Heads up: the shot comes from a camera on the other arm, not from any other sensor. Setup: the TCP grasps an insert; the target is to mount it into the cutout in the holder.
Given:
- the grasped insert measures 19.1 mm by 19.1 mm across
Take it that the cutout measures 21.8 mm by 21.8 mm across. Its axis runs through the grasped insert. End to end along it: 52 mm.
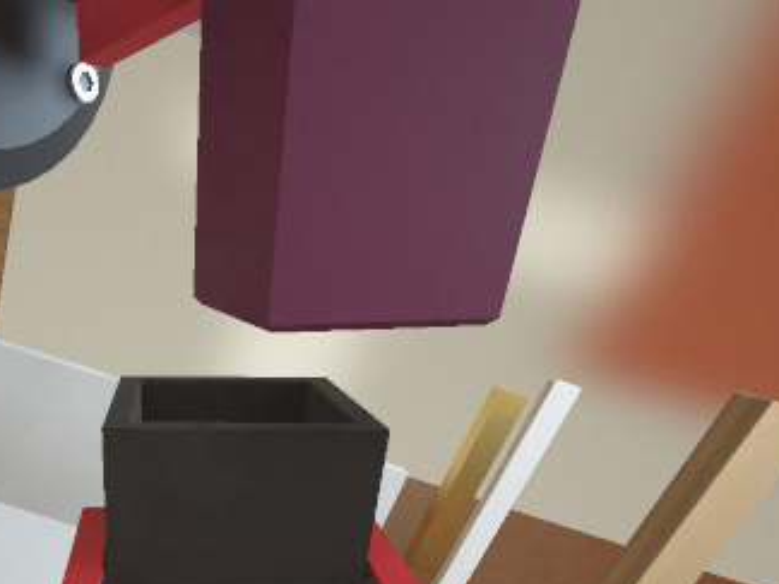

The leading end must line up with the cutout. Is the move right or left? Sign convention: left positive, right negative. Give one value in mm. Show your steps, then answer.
Leading end at (328, 313), cutout at (232, 398)
Gap along the axis ≈ 10.2 mm
Pushed straight in, it lands at (314, 429)
Its miss has a component of 83.7 px right
Scale that way ≈ 9.63 px/mm
Offset = 83.7 / 9.63 = 8.7 mm
Answer: 8.7
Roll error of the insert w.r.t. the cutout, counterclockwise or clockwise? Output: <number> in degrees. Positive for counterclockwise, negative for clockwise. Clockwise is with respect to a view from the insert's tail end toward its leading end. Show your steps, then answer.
Across its leading end, its midline runs from (231, 316) to (419, 310)
Matched to the cutout, that would run from (226, 313) to (431, 313)
So it's rolled about 14° counterclockwise
Answer: 14
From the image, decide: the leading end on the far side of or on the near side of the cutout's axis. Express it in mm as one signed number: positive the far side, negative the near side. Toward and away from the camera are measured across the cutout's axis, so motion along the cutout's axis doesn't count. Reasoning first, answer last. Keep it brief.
Leading end at (328, 313), cutout at (232, 398)
Gap along the axis ≈ 10.2 mm
Pushed straight in, it lands at (314, 429)
Its miss has a component of 27.7 px to the near side
Scale that way ≈ 2.18 px/mm
Offset = 27.7 / 2.18 = 12.7 mm
Answer: -12.7
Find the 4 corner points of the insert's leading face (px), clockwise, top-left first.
(200, 303), (368, 299), (485, 325), (271, 333)
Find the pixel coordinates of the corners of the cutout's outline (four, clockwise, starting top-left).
(141, 380), (308, 381), (352, 422), (133, 420)
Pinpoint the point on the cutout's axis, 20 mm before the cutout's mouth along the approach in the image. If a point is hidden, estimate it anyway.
(243, 195)
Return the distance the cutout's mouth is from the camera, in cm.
7.5 cm
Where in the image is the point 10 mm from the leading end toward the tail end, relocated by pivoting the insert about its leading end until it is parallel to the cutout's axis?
(344, 178)
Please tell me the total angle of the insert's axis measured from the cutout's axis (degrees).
2
